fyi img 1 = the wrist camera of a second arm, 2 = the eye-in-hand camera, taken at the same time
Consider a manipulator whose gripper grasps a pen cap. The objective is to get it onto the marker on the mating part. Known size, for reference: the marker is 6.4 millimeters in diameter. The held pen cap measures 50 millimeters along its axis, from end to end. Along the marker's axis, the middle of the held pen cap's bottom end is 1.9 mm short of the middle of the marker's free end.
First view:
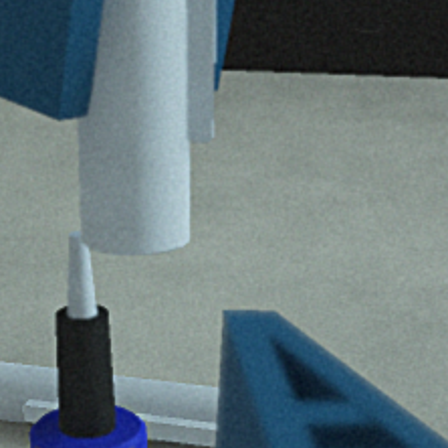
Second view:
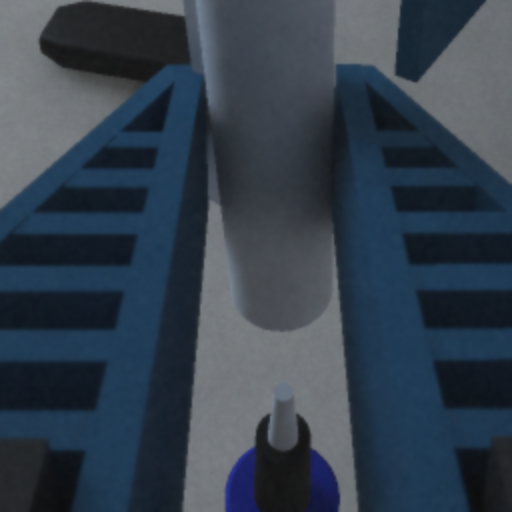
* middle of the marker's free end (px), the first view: (77, 233)
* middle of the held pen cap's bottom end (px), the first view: (135, 241)
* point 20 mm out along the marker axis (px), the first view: (68, 42)
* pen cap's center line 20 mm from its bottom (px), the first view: (132, 34)
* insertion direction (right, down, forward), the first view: [0.05, 0.94, 0.33]
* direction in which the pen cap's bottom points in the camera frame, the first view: [0.03, 0.96, 0.29]
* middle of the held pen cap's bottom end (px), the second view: (281, 287)
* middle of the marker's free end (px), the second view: (283, 391)
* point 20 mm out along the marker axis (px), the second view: (285, 269)
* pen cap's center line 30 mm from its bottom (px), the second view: (270, 84)
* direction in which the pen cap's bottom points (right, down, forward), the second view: [0.04, 0.74, 0.67]
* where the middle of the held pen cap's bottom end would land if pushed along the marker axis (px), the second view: (281, 297)
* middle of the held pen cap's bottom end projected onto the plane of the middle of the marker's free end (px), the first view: (136, 259)

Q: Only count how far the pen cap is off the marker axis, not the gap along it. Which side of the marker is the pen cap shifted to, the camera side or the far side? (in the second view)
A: The far side, 10.6 mm.

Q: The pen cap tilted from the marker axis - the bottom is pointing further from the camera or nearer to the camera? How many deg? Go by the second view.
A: further, 1°

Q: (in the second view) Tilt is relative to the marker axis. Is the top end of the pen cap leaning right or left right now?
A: Left
